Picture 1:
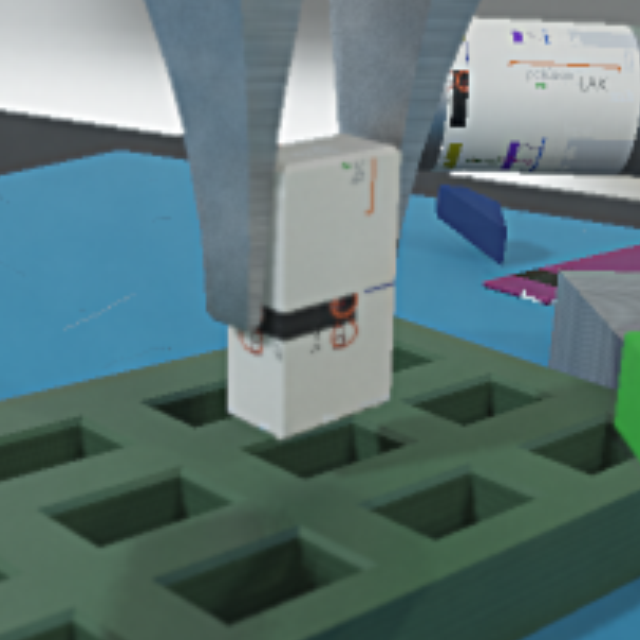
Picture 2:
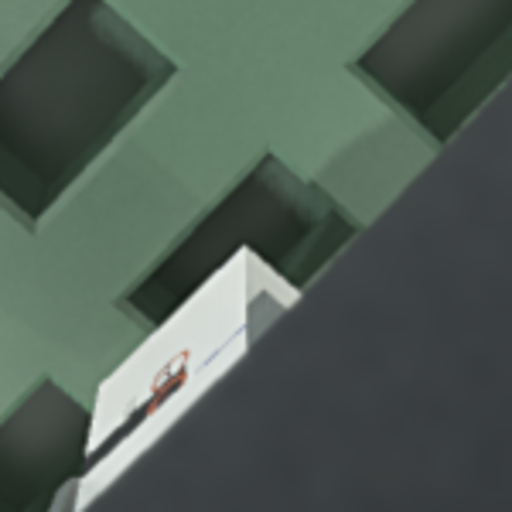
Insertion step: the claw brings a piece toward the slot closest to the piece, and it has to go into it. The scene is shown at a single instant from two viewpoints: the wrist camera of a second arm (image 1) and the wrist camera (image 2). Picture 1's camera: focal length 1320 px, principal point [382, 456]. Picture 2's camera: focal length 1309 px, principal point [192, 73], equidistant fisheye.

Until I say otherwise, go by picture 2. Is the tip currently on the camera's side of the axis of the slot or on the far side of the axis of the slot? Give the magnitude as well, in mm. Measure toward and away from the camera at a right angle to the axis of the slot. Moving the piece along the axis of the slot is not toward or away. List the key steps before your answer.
Picture 2: tip at [214, 351], slot at [241, 269]
Picture 1: tip at [310, 410], slot at [330, 444]
Let g be the gap along the axis, d the offset away from picture 2's camera, and s the offset to the right in picture 2
s ≈ -3.3 mm
In picture 2 it looks 8.5 mm out along the axis: 0.34 g + 0.94 d + 0.03 s = 8.5
In picture 1 it looks 5.1 mm out along the axis: 0.93 g - 0.37 d = 5.1
Solving: g = 8.0 mm, d = 6.3 mm
=> 6.3 mm to the far side
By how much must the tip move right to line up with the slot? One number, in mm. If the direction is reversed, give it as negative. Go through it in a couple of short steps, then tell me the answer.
Tip at [214, 351], slot at [241, 269]
Gap along the axis ≈ 8.0 mm
Pushed straight in, it lands at [213, 322]
Its miss has a component of 30.0 px left
Scale that way ≈ 9.01 px/mm
Offset = 30.0 / 9.01 = 3.3 mm
=> 3.3
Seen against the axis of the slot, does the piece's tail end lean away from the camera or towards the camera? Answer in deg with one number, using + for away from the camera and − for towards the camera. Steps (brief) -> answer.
If it were straight, the piece would be seen about 23° from end-on
It's seen about 26° from end-on
Its tail end leans 26 - 23 = 3° away from the camera, so its tip points towards the camera
=> 3
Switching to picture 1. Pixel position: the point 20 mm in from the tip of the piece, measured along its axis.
[312, 286]
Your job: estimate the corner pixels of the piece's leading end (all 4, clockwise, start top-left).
[237, 417], [335, 384], [381, 404], [283, 439]
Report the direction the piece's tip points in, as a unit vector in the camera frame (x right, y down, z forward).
[-0.04, 0.90, 0.43]
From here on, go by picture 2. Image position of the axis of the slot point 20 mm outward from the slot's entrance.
[246, 339]
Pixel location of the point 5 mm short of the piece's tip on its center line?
[213, 372]
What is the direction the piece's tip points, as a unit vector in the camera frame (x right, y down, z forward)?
[0.03, -0.24, 0.97]
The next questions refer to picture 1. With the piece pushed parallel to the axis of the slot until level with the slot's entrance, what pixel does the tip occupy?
[308, 458]
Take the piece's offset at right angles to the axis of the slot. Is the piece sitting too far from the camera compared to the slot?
No
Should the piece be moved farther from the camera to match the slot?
Yes
